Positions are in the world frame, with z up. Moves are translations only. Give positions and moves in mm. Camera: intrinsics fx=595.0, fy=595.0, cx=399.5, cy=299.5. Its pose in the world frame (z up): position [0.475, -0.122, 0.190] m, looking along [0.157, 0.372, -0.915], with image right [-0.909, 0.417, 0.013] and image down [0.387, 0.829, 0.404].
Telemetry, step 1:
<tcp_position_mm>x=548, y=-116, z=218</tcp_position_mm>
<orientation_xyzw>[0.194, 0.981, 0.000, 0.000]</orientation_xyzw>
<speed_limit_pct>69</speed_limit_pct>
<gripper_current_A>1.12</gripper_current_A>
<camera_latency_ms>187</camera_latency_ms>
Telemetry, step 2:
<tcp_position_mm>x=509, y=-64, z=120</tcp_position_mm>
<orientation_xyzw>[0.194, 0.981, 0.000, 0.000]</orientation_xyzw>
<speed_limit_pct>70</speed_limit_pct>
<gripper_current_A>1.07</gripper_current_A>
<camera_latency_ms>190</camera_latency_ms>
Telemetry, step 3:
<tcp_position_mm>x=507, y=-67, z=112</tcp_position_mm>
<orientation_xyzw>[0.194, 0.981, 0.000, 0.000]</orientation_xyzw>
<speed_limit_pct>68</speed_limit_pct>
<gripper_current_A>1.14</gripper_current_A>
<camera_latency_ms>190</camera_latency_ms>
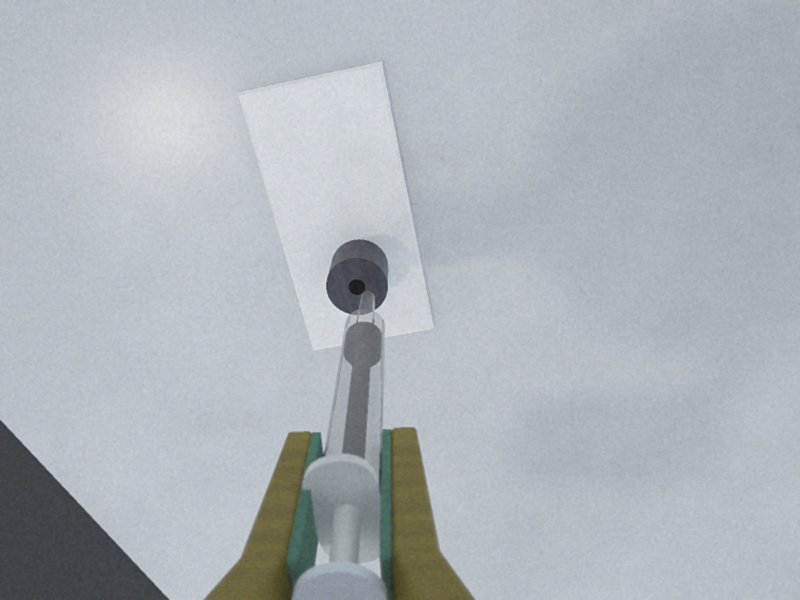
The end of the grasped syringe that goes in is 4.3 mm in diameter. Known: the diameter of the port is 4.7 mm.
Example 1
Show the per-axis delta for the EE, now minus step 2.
x=-2, y=-3, z=-8
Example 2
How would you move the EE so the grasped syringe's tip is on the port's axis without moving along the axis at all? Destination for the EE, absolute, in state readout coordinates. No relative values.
x=510, y=-68, z=112
